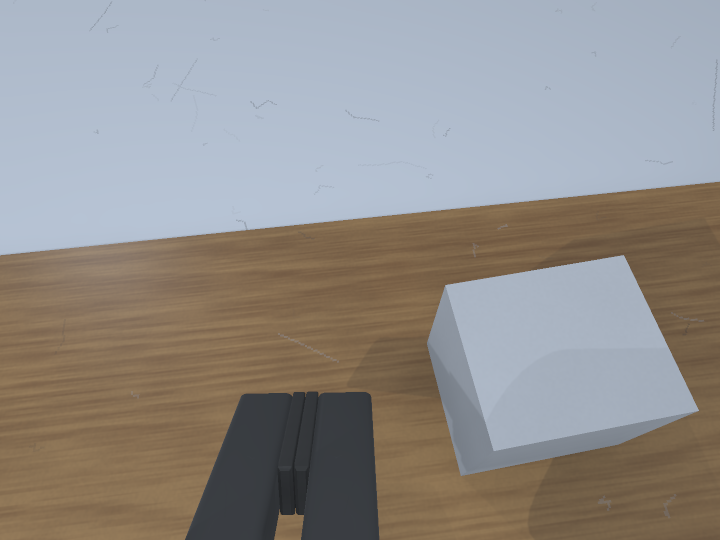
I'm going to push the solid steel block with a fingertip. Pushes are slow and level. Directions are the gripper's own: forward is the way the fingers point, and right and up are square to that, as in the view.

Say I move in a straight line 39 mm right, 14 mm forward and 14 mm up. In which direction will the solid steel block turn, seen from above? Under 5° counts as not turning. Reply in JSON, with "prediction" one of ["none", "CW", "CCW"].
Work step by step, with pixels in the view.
The push goes from (306, 411) to (496, 314).
In the view, it goes mostly right.
The center of mass is at (538, 371). Projected to the push's height, it's at (542, 367).
The push's line passes above the center of mass.
Pushing right, above the center of mass, turns it clockwise.
Answer: {"prediction": "CW"}
